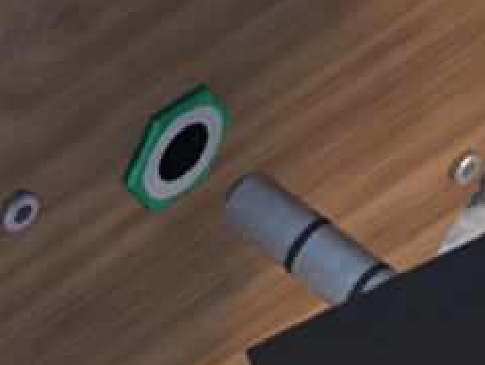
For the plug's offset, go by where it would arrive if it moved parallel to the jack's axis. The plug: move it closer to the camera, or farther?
Closer
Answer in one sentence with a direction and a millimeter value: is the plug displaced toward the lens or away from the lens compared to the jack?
It is displaced 2.2 mm away from the lens.
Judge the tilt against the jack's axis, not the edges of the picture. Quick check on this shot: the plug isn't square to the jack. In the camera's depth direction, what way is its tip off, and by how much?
Toward the camera, 3°
